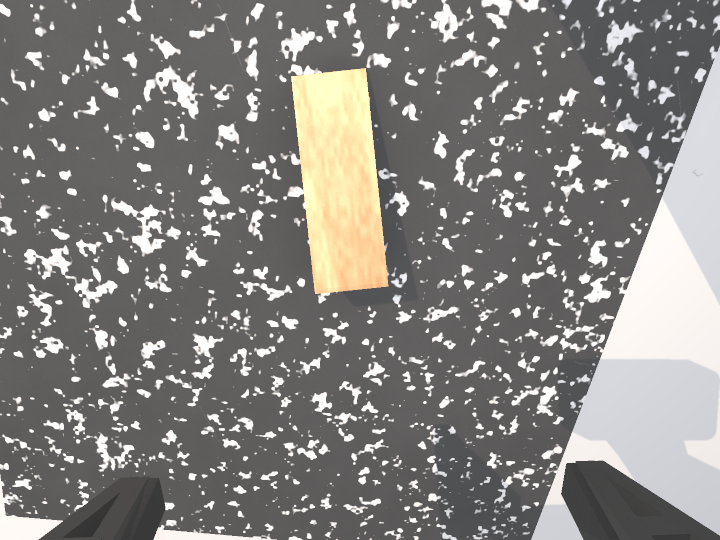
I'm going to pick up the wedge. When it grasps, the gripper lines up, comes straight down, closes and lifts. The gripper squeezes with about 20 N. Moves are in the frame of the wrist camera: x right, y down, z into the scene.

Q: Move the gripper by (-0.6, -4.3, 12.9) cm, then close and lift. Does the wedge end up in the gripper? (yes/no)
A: yes

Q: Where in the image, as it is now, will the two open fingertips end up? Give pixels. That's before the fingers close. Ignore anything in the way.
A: (262, 266) and (432, 261)

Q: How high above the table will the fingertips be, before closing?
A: 2.8 cm
